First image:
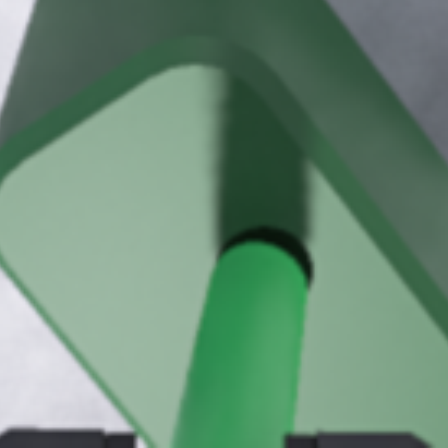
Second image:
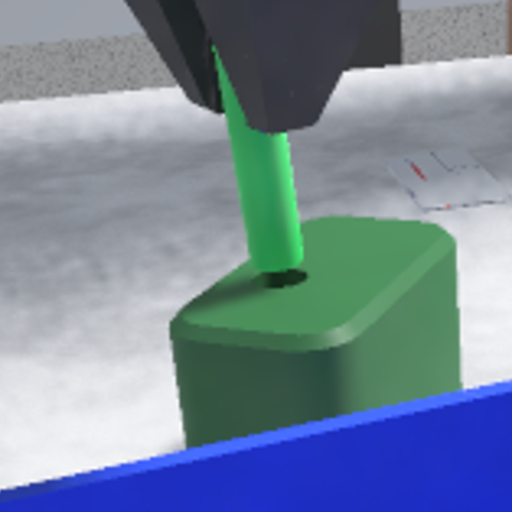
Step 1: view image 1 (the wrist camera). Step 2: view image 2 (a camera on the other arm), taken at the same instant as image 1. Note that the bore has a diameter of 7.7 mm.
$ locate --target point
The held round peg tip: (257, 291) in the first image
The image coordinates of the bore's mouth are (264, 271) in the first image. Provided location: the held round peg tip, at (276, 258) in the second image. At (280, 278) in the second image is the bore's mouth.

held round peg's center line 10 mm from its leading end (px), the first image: (243, 372)
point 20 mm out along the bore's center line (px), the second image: (266, 135)
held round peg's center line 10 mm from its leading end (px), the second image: (266, 192)
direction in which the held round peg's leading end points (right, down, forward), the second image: [0.09, 0.82, 0.57]
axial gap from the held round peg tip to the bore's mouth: 3.2 mm
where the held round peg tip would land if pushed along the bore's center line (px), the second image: (279, 280)
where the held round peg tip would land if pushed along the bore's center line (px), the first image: (256, 264)

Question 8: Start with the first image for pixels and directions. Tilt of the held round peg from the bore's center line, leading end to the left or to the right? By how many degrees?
6.5 degrees right

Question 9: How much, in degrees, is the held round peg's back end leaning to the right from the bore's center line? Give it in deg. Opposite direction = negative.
-6.5

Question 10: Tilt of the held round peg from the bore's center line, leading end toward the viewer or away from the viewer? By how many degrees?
6.5 degrees away

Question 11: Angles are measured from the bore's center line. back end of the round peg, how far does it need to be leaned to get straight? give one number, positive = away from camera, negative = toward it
+6.5°

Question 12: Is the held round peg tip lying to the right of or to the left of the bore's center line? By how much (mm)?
0.5 mm left

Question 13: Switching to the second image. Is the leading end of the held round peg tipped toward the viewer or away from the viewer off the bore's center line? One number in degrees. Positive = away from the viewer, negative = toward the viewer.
8.9

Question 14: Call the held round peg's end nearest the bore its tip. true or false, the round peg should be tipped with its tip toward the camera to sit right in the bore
true
